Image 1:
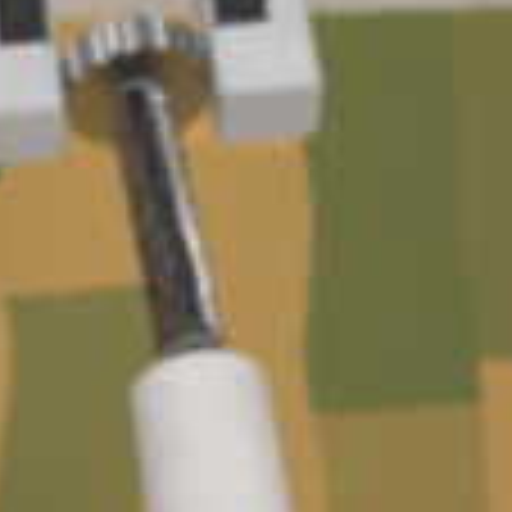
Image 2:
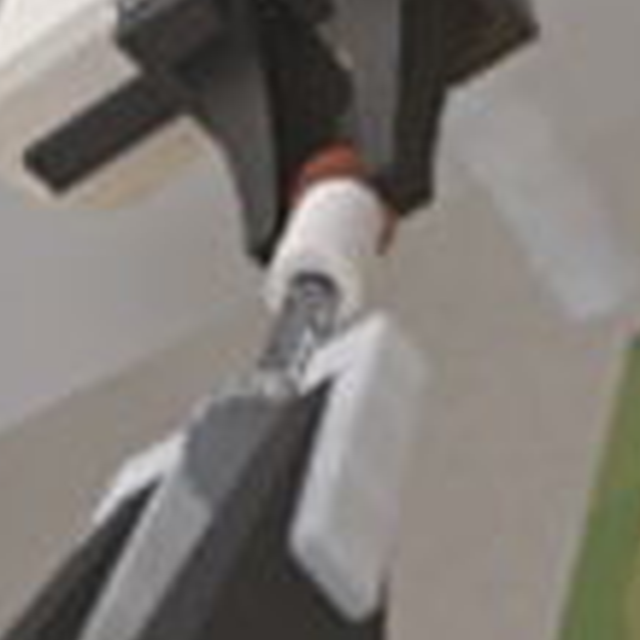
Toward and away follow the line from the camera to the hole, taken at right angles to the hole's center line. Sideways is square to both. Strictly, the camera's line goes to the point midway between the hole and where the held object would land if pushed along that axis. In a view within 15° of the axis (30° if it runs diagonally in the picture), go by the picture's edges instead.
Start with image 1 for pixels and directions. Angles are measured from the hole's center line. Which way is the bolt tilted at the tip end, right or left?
Right
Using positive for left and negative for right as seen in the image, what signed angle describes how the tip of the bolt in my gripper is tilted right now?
-2.2°
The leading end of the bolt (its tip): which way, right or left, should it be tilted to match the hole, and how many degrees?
Left, 2.2°
